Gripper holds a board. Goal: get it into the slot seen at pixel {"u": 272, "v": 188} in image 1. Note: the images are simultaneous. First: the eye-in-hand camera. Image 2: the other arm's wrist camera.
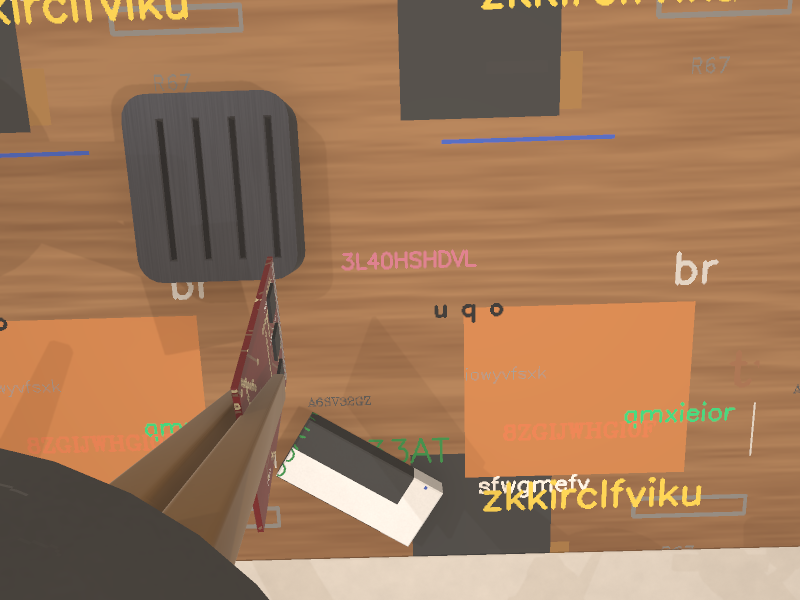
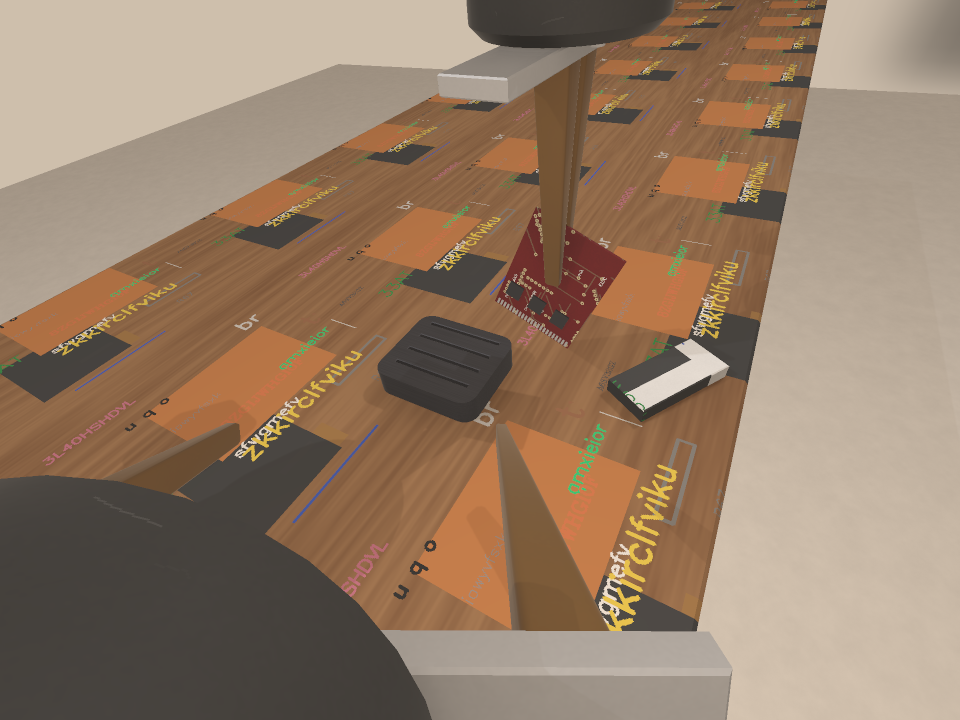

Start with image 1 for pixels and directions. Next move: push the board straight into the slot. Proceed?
No. Tilt the board's back end 5 deg left and 21 deg up in the image, pivoting on its leading end. Twist it 2 deg counterclockwise, as seen from its back end. Move the board 5 mm left and 44 mm up in the image. Then guide it straight in.
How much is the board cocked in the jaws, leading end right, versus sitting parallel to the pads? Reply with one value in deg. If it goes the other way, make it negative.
-5
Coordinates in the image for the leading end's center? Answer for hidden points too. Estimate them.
(277, 321)
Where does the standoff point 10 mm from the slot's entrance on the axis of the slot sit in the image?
(265, 187)
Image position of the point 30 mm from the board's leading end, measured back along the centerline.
(266, 380)
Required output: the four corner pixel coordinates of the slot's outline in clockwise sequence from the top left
(264, 116), (270, 116), (280, 256), (274, 256)
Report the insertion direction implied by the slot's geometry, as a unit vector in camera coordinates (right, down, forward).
[0.00, -0.18, 0.98]
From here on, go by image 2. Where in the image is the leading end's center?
(531, 323)
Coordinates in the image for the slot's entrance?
(464, 333)
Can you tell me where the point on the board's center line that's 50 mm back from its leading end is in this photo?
(569, 253)
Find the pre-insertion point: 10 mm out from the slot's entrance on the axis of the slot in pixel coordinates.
(462, 320)
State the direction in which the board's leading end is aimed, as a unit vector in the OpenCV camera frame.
[-0.28, 0.61, 0.74]
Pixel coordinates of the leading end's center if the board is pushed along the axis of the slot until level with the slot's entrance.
(531, 349)
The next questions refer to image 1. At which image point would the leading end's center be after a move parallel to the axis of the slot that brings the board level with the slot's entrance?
(289, 309)
